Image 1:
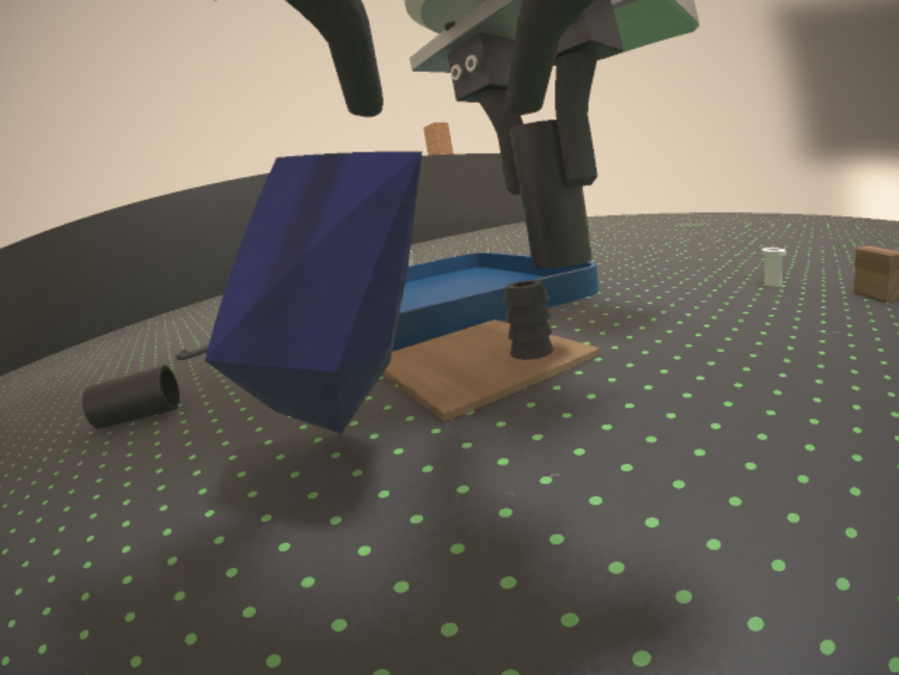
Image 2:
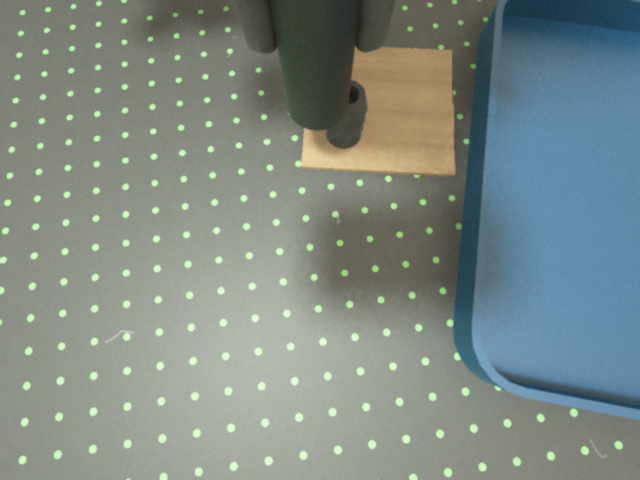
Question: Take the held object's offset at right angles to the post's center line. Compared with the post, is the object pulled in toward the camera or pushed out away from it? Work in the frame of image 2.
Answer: Pulled in
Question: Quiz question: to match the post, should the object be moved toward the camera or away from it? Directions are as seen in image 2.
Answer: Away from it
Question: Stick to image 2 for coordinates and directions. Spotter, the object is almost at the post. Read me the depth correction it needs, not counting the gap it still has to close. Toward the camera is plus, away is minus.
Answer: -7.6 mm
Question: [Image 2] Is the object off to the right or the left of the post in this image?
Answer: The left
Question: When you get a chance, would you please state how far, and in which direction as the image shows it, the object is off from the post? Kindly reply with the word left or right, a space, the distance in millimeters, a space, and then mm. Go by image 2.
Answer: left 8.6 mm
